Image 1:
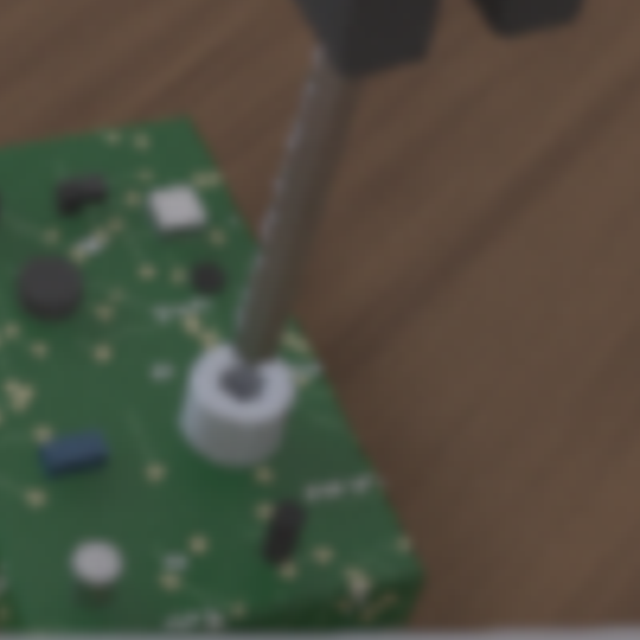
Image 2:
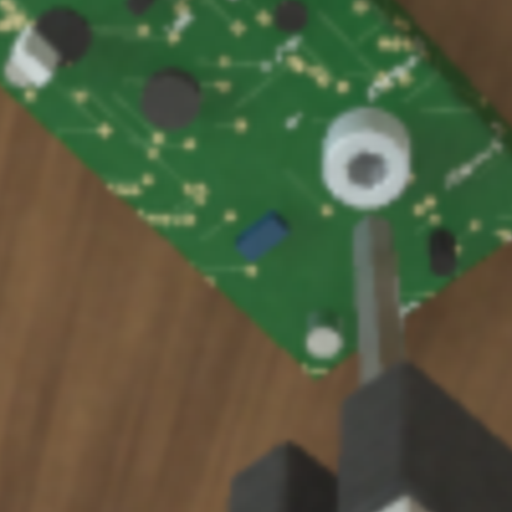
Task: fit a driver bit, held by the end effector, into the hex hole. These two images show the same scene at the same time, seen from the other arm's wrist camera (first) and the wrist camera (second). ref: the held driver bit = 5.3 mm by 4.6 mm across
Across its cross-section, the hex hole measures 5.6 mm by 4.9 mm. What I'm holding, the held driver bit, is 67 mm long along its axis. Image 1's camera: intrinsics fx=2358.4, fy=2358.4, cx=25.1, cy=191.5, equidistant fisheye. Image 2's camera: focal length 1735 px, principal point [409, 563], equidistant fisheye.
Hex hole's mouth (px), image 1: [243, 381]
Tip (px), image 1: [253, 351]
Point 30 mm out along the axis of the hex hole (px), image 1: [295, 183]
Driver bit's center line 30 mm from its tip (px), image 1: [319, 138]
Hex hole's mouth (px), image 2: [367, 171]
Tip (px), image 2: [373, 232]
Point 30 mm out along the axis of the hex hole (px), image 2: [369, 294]
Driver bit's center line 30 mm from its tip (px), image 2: [383, 361]
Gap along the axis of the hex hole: 9 mm
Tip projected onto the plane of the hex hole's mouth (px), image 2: [372, 197]
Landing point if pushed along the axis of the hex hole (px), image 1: [238, 408]
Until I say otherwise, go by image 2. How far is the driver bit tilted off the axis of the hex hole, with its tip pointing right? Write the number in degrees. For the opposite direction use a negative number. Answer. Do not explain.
-2
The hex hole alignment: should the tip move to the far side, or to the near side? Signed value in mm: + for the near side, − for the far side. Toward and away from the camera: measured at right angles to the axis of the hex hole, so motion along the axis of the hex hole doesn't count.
4
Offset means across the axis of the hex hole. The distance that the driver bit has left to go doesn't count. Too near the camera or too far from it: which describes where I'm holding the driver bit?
Too far from it.
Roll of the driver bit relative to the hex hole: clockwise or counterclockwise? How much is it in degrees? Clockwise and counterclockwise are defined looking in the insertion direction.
Can't tell exactly from this view: probably between 26° clockwise and 6° counterclockwise. I'd look again from closer, or from another side.
